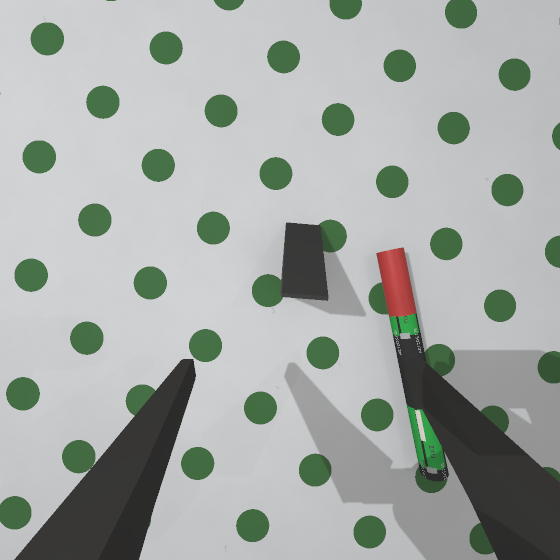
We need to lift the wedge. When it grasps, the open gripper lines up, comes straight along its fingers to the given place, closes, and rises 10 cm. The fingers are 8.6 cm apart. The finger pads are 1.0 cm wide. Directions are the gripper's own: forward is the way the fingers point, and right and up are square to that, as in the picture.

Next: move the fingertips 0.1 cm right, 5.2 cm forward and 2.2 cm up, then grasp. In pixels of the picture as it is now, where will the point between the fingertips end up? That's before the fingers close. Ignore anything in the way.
(296, 268)

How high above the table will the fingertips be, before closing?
2.9 cm

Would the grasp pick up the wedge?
Yes

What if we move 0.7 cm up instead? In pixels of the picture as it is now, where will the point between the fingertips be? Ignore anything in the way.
(301, 352)

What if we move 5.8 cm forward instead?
(293, 298)

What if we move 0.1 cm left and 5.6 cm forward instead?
(292, 299)

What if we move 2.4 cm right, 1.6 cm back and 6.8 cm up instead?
(409, 199)
